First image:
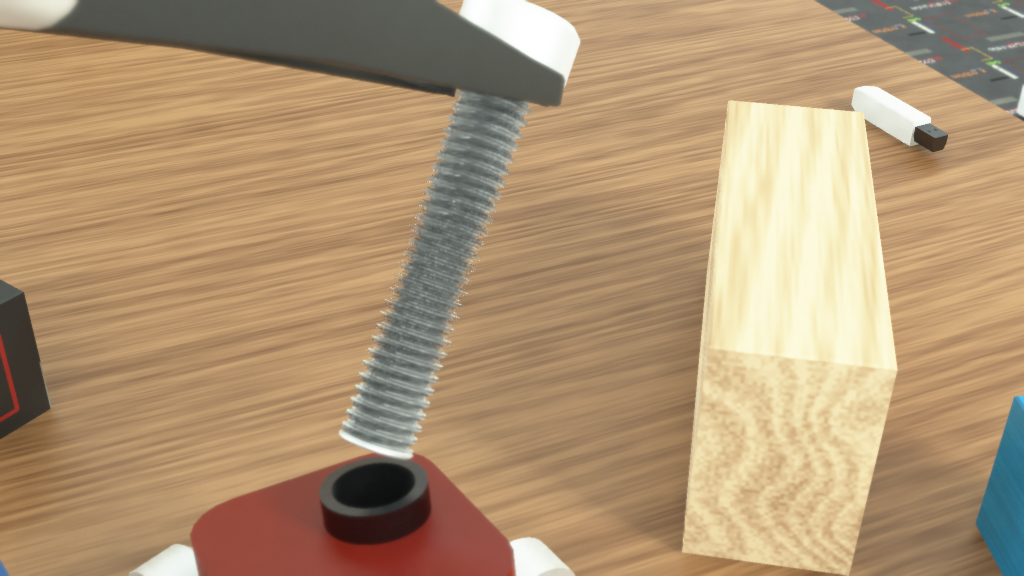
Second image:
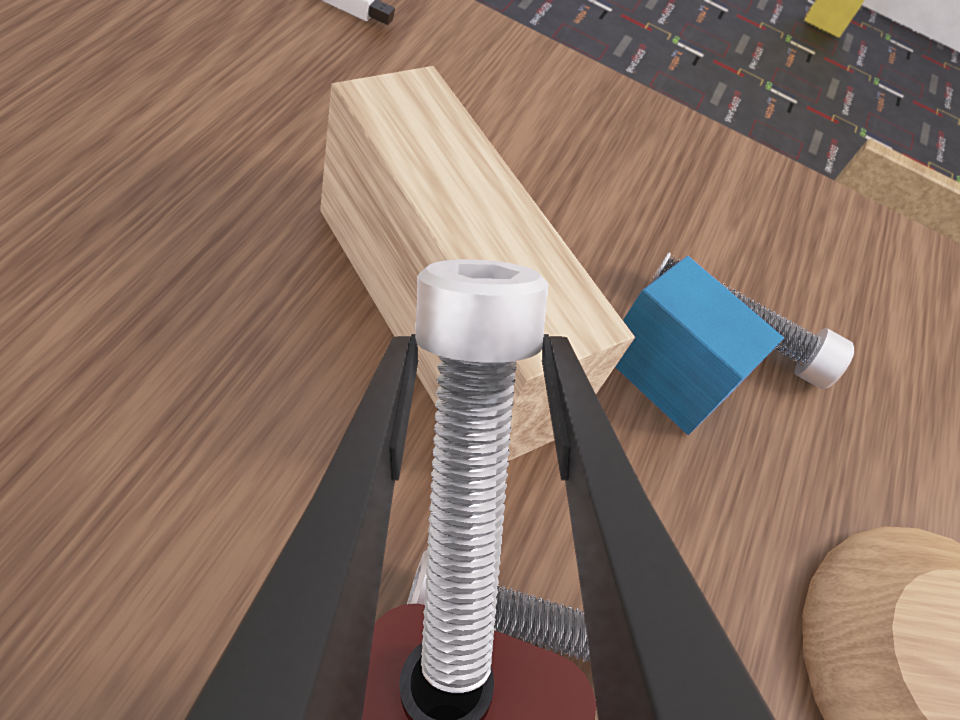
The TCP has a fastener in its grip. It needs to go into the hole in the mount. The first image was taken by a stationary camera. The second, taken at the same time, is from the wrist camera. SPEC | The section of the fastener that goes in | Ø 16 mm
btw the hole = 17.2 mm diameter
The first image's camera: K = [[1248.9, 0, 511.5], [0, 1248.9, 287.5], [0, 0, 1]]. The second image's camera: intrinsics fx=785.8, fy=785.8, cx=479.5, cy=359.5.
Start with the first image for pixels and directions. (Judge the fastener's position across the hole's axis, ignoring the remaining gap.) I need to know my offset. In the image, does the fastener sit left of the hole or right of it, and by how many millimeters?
Right of it, 1.3 mm
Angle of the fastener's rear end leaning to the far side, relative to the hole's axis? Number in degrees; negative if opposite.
21
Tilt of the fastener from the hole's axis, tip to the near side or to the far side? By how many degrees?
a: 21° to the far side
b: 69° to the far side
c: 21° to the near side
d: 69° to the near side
c
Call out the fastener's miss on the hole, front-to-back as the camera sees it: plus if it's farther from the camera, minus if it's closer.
-1.5 mm
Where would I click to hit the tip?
x=374, y=446
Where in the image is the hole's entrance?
x=373, y=484
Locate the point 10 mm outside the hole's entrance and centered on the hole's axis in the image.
x=367, y=442
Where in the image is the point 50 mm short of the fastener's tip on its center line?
x=456, y=210
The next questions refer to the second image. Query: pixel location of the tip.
x=455, y=669
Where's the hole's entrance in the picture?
x=446, y=682
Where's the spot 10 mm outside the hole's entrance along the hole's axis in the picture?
x=447, y=669
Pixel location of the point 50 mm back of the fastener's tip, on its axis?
x=469, y=470
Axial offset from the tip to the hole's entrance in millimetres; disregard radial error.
9.6 mm
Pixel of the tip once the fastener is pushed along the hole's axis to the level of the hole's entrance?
x=455, y=681
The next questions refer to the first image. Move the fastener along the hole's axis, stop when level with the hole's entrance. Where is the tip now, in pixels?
x=380, y=487
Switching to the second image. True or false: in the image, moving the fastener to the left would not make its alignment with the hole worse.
True
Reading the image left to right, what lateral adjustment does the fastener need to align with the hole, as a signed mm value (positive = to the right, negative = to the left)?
-1.9 mm
